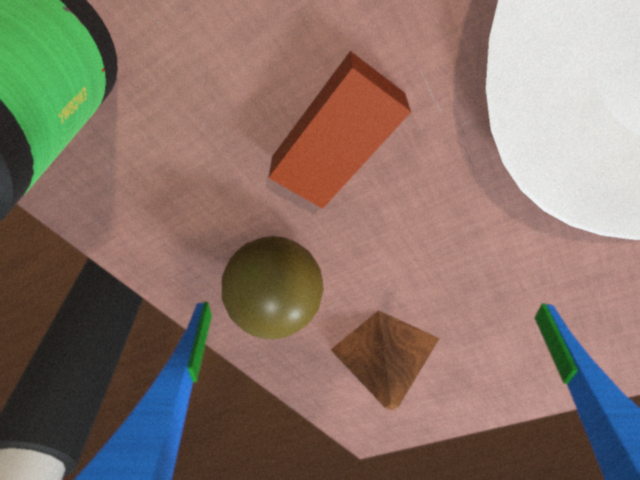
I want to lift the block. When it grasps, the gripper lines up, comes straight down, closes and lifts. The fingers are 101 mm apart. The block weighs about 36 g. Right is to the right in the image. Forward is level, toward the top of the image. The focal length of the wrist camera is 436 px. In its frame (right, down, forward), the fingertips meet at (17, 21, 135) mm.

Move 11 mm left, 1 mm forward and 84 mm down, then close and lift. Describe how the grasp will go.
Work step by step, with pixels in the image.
Open fingertips: (221, 159) and (445, 160)
Their height above the table: 23 mm
Way in: clear.
Between the pads: nothing. They close 4 mm short of it.
Answer: The fingers miss it, and close on air.

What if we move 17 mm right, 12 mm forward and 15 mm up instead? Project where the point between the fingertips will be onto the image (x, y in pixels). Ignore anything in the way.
(445, 325)

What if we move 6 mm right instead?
(393, 309)

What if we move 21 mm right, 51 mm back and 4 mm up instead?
(419, 403)

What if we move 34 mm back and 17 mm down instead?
(362, 330)
